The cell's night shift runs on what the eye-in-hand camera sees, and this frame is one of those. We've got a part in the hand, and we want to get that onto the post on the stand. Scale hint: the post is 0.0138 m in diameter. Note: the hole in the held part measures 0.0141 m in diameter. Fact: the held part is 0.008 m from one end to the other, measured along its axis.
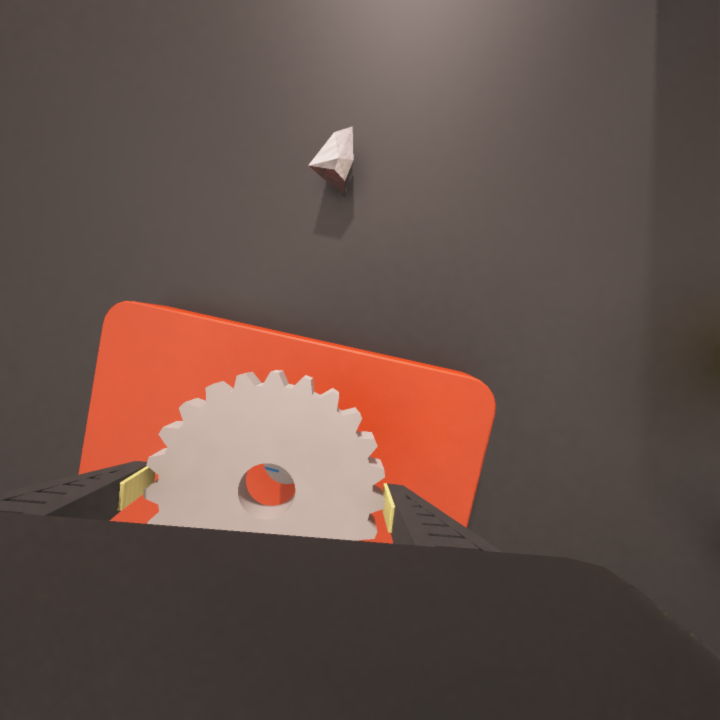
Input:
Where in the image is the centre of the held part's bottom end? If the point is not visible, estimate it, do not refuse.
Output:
x=272, y=479
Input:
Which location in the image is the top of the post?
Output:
x=285, y=461
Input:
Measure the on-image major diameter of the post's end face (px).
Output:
46 px
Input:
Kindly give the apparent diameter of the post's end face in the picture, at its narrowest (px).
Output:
44 px
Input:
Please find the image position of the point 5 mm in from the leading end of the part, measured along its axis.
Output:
x=269, y=486
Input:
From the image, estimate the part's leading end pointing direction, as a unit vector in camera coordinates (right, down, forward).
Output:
[-0.06, -0.03, 1.00]
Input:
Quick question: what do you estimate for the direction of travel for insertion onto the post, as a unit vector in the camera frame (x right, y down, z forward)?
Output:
[0.11, -0.05, 0.99]
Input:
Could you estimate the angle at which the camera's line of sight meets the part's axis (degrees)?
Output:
22°
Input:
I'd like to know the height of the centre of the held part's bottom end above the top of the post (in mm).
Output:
11.7 mm
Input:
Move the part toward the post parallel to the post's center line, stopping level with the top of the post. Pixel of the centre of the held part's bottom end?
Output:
x=285, y=465
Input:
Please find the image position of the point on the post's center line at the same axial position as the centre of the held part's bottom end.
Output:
x=272, y=475
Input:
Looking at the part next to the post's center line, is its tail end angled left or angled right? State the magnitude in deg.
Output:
right, 9°
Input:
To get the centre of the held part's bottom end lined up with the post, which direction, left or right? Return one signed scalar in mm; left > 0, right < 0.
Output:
0.0
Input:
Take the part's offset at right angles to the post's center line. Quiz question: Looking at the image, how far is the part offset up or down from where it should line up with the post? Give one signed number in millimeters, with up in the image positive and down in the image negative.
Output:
-1.2 mm
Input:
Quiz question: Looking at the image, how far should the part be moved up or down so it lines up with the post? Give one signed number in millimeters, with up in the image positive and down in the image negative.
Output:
+1.2 mm
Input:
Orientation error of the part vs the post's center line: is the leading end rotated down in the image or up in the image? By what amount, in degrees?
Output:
down, 1°
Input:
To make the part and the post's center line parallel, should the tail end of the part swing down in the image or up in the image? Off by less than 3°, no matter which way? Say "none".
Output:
none
